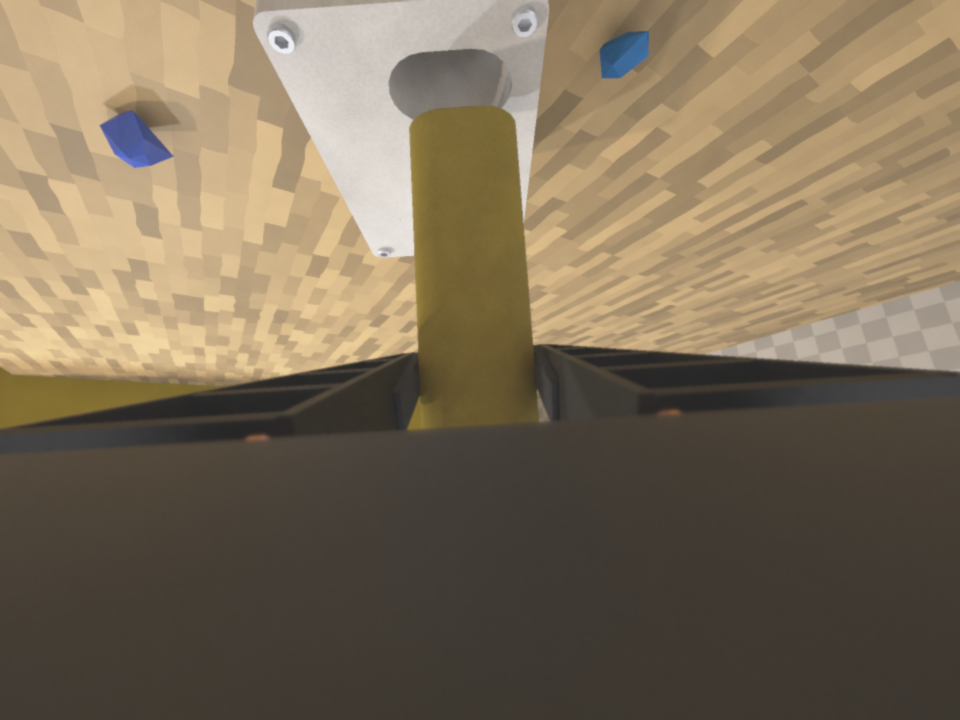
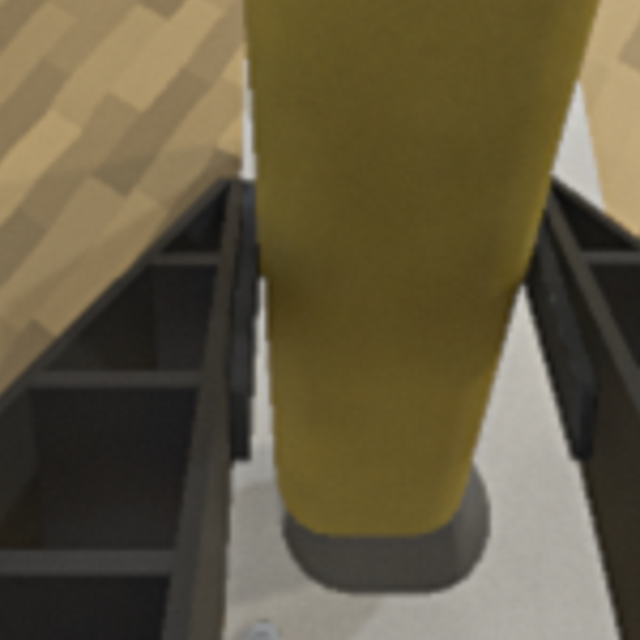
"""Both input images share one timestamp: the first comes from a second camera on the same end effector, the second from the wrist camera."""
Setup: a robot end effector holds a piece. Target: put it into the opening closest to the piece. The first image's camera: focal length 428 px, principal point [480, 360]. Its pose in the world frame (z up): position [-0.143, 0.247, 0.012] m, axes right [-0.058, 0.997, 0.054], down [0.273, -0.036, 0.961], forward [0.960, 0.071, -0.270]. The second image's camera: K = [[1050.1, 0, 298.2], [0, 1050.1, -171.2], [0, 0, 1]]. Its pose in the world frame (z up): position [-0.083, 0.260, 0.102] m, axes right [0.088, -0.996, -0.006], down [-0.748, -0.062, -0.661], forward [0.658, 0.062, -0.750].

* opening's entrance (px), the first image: [450, 89]
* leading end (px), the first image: [462, 127]
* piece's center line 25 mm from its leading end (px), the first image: [467, 214]
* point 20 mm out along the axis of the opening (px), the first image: [453, 151]
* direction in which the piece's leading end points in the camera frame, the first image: [-0.06, -0.99, 0.14]
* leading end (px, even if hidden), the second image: [369, 469]
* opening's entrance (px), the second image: [384, 508]
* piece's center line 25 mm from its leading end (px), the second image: [376, 403]
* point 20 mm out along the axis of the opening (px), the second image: [392, 483]
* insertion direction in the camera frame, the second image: [0.01, 0.66, 0.75]
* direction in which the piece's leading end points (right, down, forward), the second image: [0.01, 0.76, 0.66]
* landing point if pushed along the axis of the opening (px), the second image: [367, 481]
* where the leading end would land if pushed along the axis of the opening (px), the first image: [461, 100]

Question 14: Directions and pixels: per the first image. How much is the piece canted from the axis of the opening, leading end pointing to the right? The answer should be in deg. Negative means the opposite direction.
0

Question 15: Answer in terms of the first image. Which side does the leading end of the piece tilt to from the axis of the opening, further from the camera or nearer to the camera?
nearer

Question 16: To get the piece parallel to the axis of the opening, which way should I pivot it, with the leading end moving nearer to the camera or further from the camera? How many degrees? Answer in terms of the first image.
further, 8 deg

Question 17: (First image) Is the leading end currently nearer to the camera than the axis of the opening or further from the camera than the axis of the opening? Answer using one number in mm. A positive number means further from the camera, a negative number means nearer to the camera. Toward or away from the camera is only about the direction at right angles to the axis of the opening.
3

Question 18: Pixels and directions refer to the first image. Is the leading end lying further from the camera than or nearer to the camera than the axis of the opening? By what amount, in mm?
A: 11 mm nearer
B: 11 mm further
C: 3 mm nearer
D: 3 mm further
D
